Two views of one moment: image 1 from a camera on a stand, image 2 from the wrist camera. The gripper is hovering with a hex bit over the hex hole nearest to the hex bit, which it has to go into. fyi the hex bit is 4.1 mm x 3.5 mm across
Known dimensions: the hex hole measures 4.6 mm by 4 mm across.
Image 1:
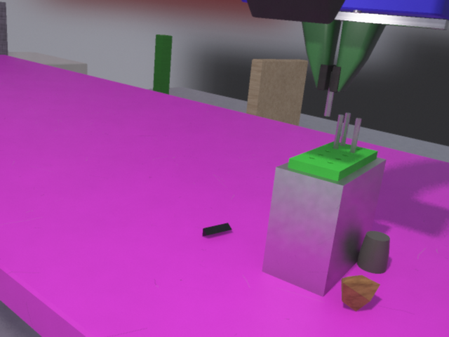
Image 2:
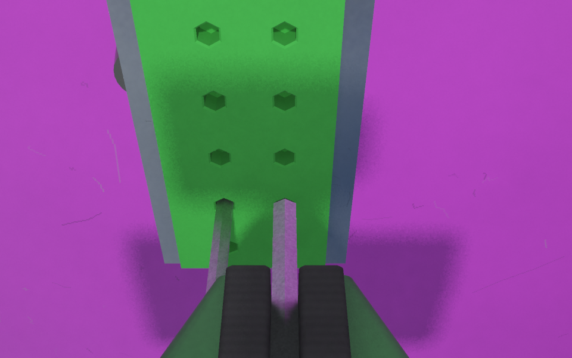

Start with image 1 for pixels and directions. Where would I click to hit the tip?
(327, 116)
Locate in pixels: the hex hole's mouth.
(320, 154)
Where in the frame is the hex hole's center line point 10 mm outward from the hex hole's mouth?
(322, 141)
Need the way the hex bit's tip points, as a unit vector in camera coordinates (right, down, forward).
[-0.10, 0.95, 0.30]
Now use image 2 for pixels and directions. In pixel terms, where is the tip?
(284, 206)
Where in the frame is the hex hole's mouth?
(284, 102)
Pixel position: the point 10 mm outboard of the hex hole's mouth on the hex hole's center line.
(284, 134)
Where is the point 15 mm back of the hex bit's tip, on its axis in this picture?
(284, 283)
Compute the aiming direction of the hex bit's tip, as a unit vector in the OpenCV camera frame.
[0.00, -0.68, 0.73]
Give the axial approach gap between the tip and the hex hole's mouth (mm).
28.1
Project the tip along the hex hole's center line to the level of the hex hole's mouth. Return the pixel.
(284, 102)
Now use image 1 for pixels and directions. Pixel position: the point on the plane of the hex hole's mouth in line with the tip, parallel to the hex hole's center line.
(320, 154)
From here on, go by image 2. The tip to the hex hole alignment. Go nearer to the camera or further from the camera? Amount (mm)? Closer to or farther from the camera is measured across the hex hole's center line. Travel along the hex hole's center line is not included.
0.0 mm
